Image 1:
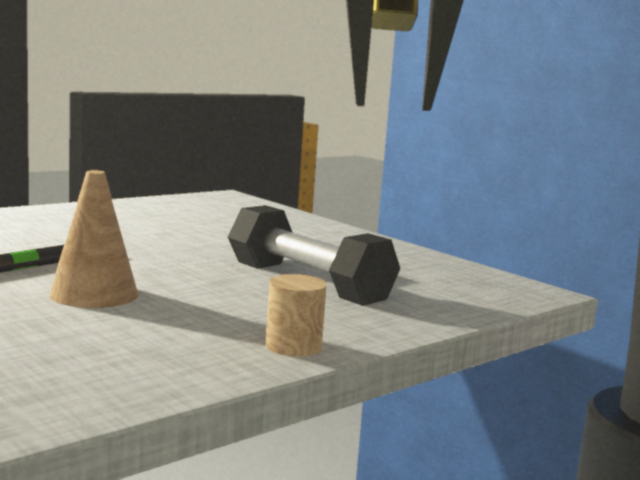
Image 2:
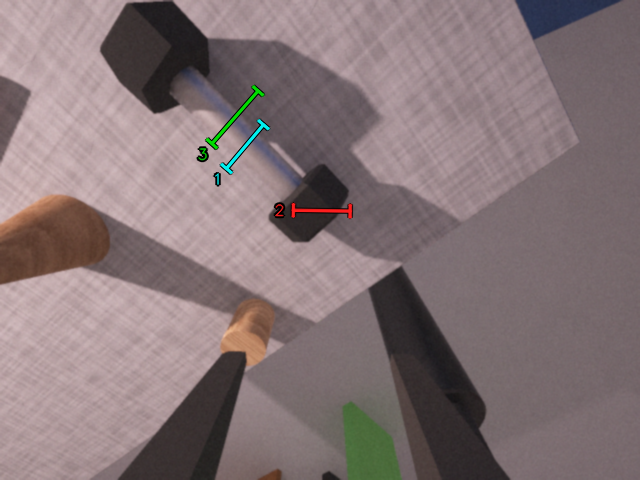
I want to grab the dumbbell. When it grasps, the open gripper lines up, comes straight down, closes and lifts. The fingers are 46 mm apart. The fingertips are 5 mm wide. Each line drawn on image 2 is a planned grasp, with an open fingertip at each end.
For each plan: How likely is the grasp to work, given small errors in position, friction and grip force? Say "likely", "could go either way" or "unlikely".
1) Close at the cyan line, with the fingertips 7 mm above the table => likely
